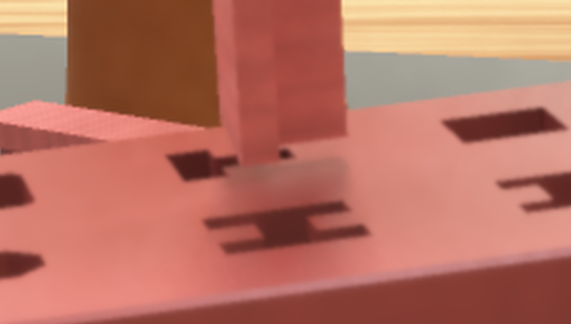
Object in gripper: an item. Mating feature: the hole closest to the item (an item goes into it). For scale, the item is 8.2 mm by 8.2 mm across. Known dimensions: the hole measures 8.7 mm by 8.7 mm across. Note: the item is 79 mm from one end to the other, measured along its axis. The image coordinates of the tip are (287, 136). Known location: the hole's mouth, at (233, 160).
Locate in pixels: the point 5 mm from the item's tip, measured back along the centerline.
(283, 71)

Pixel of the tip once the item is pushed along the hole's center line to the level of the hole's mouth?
(289, 163)

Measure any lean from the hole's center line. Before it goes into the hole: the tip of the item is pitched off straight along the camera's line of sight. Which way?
Away from the lens

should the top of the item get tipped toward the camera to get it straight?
no

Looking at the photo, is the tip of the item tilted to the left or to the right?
To the left.

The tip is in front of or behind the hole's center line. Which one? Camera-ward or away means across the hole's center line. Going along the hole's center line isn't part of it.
In front

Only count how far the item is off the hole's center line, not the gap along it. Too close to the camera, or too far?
Too close.

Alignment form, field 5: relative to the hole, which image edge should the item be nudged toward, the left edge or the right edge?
Left edge

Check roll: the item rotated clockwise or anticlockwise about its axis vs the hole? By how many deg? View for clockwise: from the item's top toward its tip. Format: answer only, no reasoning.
0°

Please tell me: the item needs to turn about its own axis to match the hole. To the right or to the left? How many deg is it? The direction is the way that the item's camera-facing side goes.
0°
